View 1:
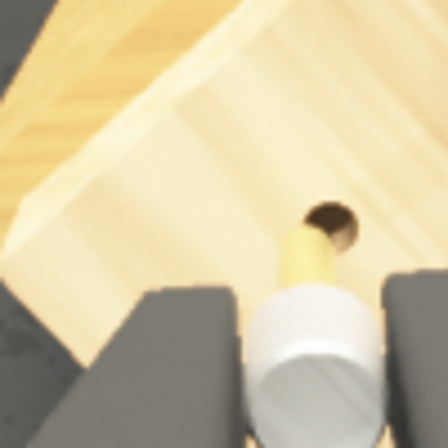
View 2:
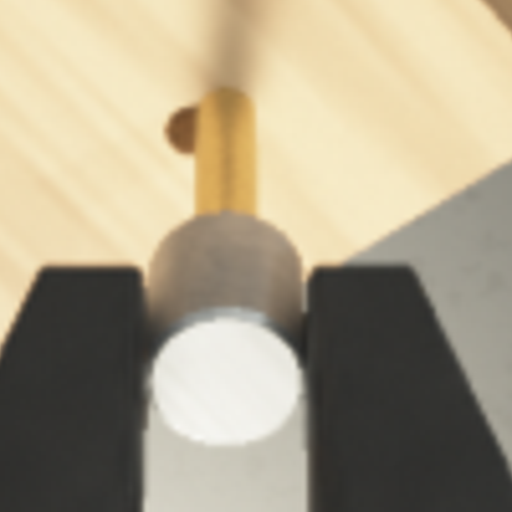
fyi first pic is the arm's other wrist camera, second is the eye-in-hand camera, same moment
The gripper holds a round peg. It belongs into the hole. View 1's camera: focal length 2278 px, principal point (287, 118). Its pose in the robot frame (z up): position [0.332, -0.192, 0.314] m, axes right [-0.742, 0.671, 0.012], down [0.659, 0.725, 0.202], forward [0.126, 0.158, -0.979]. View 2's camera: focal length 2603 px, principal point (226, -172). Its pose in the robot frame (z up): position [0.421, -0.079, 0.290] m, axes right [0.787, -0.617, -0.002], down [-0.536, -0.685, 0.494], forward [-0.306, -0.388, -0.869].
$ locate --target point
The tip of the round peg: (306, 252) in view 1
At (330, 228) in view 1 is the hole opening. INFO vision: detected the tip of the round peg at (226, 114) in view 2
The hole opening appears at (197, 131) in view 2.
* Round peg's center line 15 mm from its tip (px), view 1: (311, 328)
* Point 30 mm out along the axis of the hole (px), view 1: (345, 351)
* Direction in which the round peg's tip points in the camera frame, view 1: [-0.02, -0.29, 0.96]
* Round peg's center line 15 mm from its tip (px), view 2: (226, 243)
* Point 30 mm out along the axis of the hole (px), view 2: (190, 452)
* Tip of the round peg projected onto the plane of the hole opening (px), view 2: (226, 111)
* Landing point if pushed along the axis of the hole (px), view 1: (306, 251)
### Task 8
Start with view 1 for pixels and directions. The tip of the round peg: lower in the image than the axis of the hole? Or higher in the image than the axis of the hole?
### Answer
Lower
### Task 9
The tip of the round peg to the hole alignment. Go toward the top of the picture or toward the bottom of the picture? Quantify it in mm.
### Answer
2 mm up
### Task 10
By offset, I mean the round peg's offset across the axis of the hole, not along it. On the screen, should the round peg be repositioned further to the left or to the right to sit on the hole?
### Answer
It should be repositioned further to the right.
